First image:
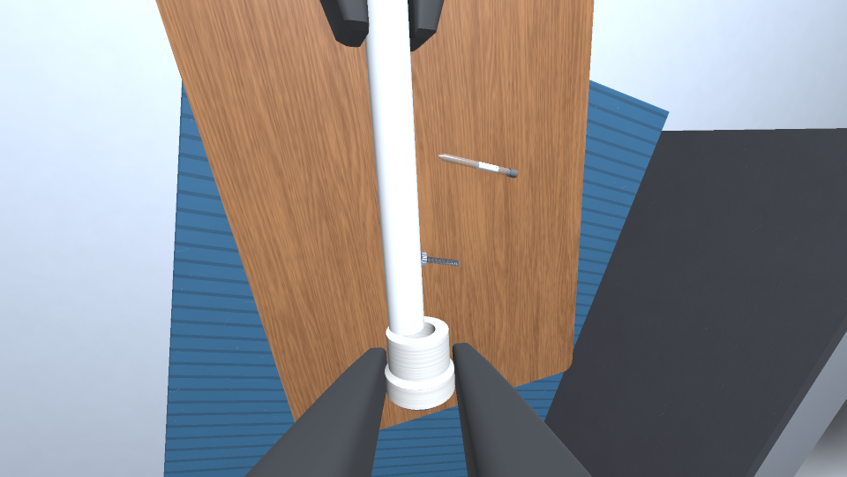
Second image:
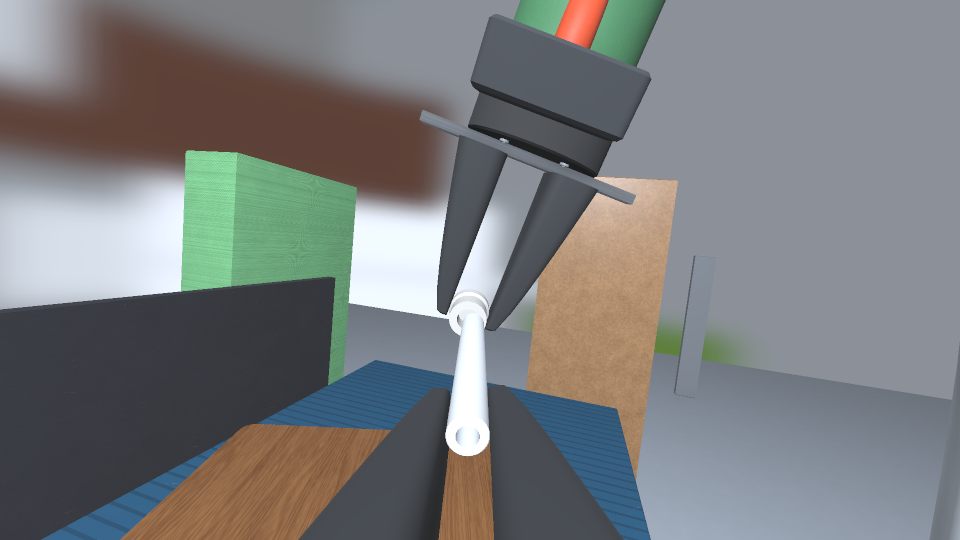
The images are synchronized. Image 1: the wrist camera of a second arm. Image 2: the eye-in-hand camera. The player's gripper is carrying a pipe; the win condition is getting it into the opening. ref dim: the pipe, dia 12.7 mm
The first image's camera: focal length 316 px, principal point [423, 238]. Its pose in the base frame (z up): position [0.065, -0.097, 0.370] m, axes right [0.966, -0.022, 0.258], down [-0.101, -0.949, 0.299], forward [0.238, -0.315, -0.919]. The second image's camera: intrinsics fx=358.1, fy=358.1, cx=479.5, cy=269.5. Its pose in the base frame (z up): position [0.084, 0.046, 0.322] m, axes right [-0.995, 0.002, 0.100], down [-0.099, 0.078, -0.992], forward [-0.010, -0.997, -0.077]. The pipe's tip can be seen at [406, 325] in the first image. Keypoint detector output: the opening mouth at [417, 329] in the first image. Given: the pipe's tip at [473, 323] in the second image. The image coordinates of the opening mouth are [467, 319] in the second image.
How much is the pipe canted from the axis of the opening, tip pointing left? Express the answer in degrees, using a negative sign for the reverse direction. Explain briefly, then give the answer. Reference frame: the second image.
Tip at [473, 323]
50 mm back along its center line: [471, 356]
If it were straight, that would be at [468, 364]
The difference has a component of 1.5 px right
At about 2.21 px/mm, that's 1.5 / 2.21 = 0.7 mm
Its back end leans asin(0.7 / 50) = 1° that way, so its tip points left
So: 1
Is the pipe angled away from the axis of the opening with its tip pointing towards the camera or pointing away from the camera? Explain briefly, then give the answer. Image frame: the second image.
Tip at [473, 323]
50 mm back along its center line: [471, 356]
If it were straight, that would be at [468, 364]
The difference has a component of 8.1 px towards the camera
At about 2.03 px/mm, that's 8.1 / 2.03 = 4.0 mm
Its back end leans asin(4.0 / 50) = 5° that way, so its tip points away from the camera
So: away
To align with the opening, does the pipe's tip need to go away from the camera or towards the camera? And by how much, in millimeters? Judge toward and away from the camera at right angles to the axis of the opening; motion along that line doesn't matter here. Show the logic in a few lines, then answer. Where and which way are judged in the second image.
The second image: tip at [473, 323], opening at [467, 319]
The first image: tip at [406, 325], opening at [417, 329]
Let g be the gap along the axis, d the offset away from the second image's camera, and s the offset to the right in the second image
s ≈ 3.4 mm
In the second image it looks 2.1 mm out along the axis: 0.36 g + 0.93 d - 0.02 s = 2.1
In the first image it looks 1.6 mm out along the axis: 0.9 g + 0.43 d - 0.08 s = 1.6
Solving: g = 1.2 mm, d = 1.9 mm
So: 1.9 mm towards
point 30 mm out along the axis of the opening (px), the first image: [412, 246]
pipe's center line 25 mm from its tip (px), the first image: [402, 259]
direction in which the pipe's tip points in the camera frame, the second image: [0.00, -0.14, 0.99]
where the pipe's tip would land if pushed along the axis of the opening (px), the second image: [473, 323]
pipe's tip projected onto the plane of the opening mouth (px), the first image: [406, 328]
